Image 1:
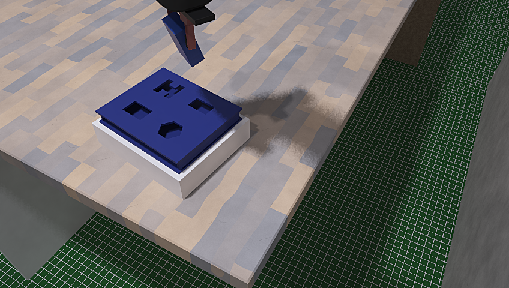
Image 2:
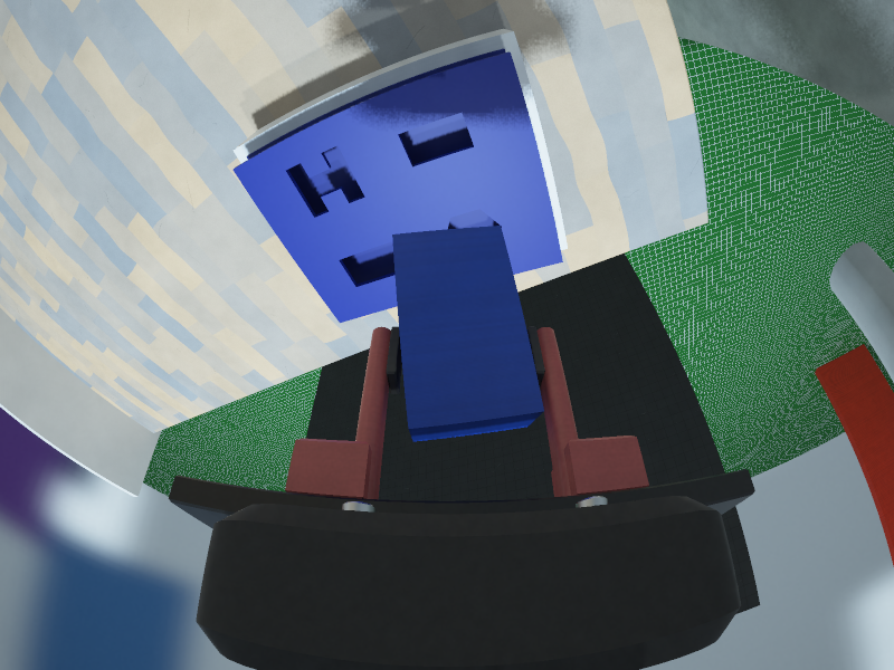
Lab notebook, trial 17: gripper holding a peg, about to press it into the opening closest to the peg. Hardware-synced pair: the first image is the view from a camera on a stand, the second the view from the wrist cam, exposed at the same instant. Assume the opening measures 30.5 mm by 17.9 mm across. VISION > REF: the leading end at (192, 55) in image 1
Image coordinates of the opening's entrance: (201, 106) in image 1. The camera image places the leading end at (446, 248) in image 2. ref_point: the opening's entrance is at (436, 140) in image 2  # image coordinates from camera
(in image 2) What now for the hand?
Tilt the peg's back end 7 degrees to the left and 19 degrees toward the viewer, pivoting on its leading end. Twist it 20 degrees anticlockwise, as seen from its back end. Move the peg 0.004 m to the left and 0.006 m toward the viewer. Then push it straight in.
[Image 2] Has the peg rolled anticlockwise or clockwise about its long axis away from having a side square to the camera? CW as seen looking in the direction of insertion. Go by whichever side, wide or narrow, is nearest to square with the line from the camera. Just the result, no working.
clockwise
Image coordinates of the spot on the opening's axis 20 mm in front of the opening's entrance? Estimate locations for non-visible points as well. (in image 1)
(199, 94)
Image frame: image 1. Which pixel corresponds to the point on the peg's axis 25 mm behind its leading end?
(184, 40)
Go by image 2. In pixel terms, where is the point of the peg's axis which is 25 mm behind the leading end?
(458, 325)
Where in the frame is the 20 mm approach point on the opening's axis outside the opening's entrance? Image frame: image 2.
(435, 154)
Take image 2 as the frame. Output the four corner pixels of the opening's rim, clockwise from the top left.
(397, 134), (461, 112), (474, 146), (412, 167)
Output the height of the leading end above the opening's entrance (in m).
0.082
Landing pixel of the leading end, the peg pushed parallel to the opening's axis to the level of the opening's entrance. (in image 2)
(445, 152)
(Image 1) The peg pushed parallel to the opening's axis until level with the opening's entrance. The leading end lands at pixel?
(198, 109)
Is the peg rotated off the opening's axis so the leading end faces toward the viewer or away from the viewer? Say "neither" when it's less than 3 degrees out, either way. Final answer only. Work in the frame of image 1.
away
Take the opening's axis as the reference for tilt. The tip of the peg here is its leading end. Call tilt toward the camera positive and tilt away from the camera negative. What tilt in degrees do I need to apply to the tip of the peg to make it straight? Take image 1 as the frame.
+14°
